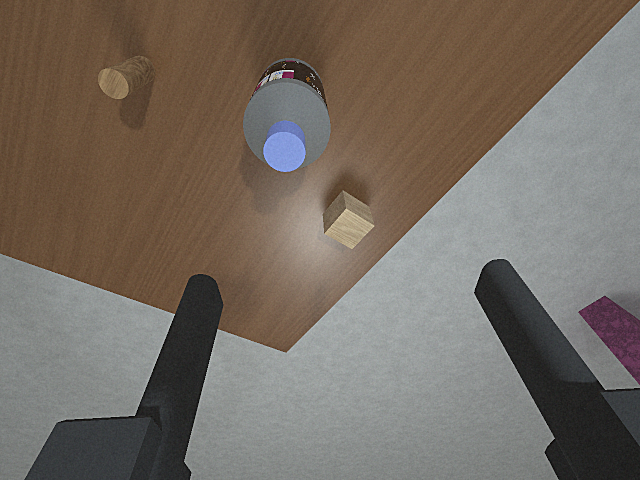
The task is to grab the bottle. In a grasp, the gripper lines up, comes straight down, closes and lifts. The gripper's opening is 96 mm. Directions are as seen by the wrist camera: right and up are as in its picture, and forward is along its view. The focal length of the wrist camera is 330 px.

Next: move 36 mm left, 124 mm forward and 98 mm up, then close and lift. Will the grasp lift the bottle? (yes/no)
yes

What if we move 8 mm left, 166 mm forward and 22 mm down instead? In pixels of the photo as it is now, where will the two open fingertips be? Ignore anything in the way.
[268, 287] and [377, 281]

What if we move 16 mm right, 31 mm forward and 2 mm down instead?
[275, 285] and [479, 274]

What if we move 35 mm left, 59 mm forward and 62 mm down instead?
[188, 387] and [362, 378]

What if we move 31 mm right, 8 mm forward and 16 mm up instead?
[305, 247] and [545, 235]
